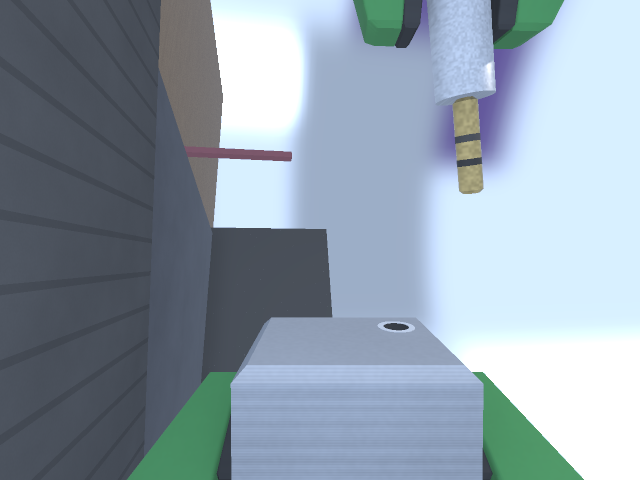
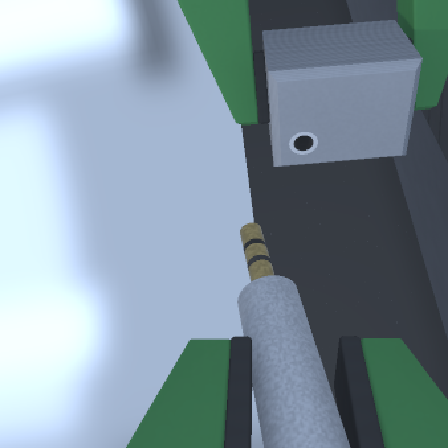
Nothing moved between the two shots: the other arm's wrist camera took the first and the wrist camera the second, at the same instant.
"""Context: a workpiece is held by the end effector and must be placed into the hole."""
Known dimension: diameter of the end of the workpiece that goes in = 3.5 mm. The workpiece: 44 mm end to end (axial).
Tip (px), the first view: [471, 193]
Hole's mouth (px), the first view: [396, 326]
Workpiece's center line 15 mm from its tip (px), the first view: [464, 91]
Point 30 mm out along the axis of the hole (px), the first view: [397, 133]
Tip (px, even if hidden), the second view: [250, 229]
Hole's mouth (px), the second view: [303, 143]
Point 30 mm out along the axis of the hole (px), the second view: [331, 271]
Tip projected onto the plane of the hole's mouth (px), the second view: [245, 147]
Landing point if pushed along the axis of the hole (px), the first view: [469, 327]
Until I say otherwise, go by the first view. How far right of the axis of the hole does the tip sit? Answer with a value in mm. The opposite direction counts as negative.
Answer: +10.9
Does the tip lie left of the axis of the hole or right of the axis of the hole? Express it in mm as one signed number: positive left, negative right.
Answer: -10.9
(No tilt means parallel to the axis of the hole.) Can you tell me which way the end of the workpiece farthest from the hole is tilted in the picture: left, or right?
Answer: Left
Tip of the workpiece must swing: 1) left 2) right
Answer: 1
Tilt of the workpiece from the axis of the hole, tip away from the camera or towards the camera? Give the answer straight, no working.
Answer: Away
